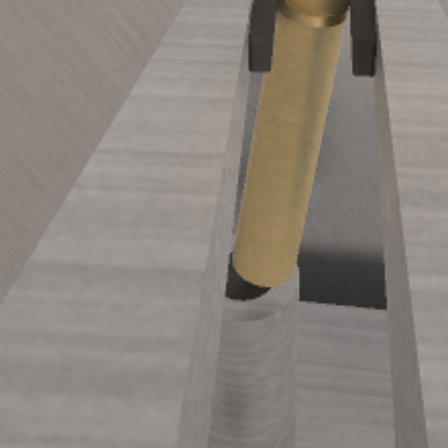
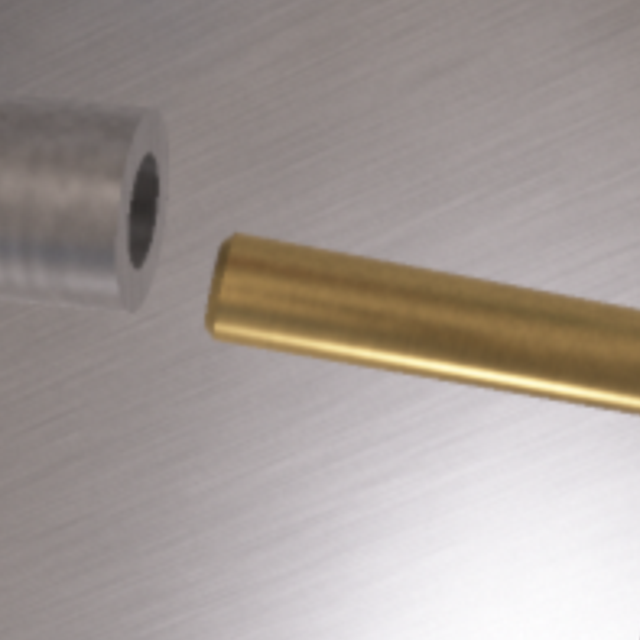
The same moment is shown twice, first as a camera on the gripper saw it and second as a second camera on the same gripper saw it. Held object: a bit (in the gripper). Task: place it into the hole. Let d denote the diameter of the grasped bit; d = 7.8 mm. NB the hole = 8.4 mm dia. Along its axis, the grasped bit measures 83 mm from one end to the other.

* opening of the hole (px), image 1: [243, 274]
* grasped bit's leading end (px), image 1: [262, 266]
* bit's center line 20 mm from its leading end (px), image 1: [287, 134]
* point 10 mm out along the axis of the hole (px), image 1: [242, 215]
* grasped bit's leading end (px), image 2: [213, 284]
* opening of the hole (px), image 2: [143, 210]
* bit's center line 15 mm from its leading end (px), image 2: [429, 323]
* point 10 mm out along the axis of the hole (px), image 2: [289, 227]
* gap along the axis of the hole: 5.5 mm
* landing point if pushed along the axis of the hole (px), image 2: [132, 275]
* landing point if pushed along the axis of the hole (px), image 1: [262, 299]
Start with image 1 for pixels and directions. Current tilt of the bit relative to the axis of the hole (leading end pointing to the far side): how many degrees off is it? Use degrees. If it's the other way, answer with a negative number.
-2
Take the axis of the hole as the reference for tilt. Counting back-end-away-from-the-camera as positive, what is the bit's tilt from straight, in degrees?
2 degrees
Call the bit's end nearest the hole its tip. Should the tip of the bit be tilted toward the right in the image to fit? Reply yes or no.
yes
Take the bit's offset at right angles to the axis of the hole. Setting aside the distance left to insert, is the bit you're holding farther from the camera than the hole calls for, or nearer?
Nearer
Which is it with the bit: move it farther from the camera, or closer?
Move it farther from the camera, 4.0 mm.
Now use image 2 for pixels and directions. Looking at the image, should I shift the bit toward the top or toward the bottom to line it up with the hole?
Shift it toward the top of the image.
